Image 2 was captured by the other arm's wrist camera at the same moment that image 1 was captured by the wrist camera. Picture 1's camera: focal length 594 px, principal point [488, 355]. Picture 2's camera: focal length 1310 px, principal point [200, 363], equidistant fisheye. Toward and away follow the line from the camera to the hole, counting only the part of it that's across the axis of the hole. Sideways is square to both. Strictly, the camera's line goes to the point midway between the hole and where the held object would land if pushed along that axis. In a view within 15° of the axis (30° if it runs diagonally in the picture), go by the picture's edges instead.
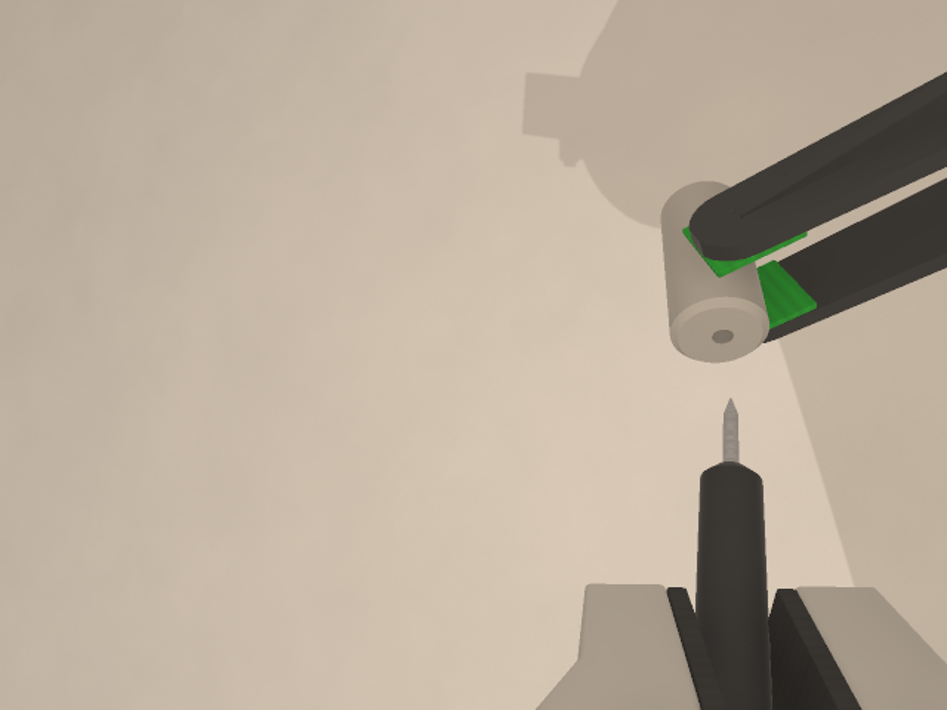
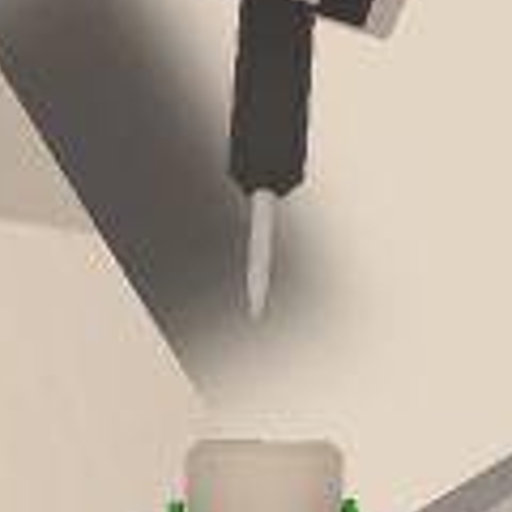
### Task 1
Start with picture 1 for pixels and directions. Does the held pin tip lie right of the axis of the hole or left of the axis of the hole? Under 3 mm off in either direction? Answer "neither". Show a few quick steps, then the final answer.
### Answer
Tip at [730, 398], hole at [722, 336]
Gap along the axis ≈ 13.3 mm
Pushed straight in, it lands at [721, 341]
Its miss has a component of 1.7 px left
Scale that way ≈ 5.84 px/mm
Offset = 1.7 / 5.84 = 0.3 mm
Answer: neither

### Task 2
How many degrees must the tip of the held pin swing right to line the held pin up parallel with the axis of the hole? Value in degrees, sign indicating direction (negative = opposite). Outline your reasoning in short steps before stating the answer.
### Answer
Tip at [730, 398]
30 mm back along its center line: [731, 566]
If it were straight, that would be at [757, 571]
The difference has a component of 25.8 px left
At about 7.84 px/mm, that's 25.8 / 7.84 = 3.3 mm
Its tail end leans asin(3.3 / 30) = 6° that way, so its tip points right
Answer: -6

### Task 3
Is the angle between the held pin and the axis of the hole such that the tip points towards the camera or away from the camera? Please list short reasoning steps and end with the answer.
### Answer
Tip at [730, 398]
30 mm back along its center line: [731, 566]
If it were straight, that would be at [757, 571]
The difference has a component of 4.2 px towards the camera
At about 3.08 px/mm, that's 4.2 / 3.08 = 1.4 mm
Its tail end leans asin(1.4 / 30) = 3° that way, so its tip points away from the camera
Answer: away
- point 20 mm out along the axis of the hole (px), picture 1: [737, 426]
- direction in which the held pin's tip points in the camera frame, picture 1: [0.26, -0.72, 0.64]
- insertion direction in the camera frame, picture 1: [0.14, -0.74, 0.65]
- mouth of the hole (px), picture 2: [264, 441]
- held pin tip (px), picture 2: [255, 319]
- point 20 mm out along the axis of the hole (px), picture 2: [268, 258]
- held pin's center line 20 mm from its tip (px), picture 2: [267, 146]
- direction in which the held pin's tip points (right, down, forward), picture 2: [-0.08, 0.98, -0.15]
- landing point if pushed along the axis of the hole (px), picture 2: [252, 440]

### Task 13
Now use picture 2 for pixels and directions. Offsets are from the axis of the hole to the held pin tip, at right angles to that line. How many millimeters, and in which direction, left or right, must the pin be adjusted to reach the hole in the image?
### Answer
1.3 mm, right
